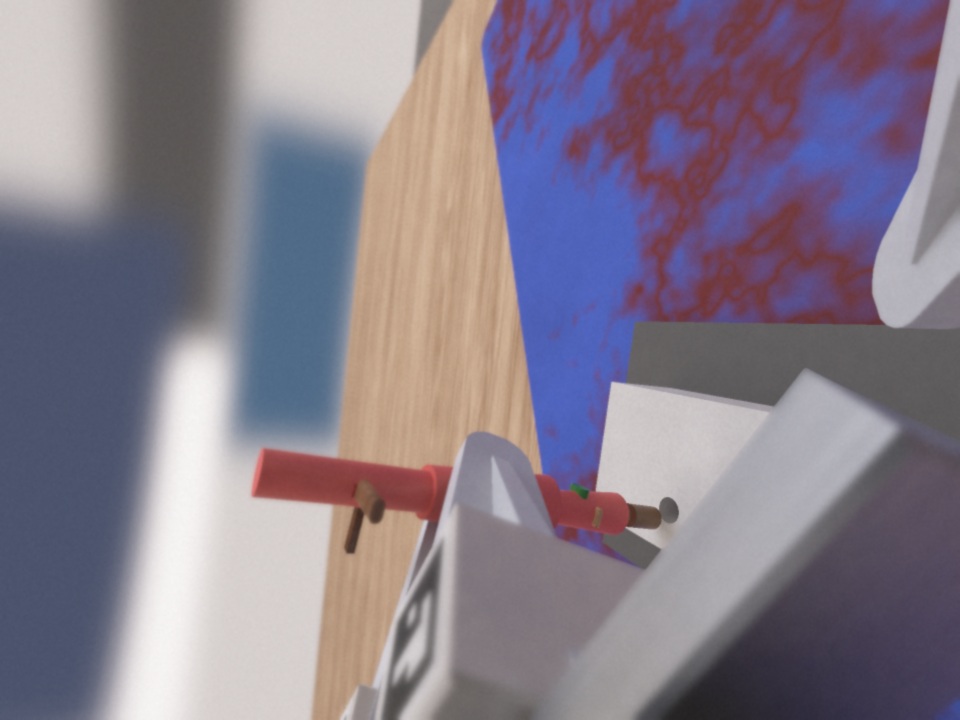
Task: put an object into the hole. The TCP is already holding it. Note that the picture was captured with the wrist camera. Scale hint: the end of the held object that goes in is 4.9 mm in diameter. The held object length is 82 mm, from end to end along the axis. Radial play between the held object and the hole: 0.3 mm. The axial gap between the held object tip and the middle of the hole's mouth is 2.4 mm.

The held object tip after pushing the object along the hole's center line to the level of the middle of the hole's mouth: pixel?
x=661, y=517
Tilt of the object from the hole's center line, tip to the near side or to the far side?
far side
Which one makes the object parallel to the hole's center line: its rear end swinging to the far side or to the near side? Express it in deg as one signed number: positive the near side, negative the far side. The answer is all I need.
-7
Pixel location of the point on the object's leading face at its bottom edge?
x=653, y=529
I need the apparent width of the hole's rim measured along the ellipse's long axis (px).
27 px
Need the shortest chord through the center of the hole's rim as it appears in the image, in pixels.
19 px
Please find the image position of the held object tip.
x=652, y=518
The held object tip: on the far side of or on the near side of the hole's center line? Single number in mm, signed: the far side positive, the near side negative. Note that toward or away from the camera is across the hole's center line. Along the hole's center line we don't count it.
2.6
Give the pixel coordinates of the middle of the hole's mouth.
x=668, y=510
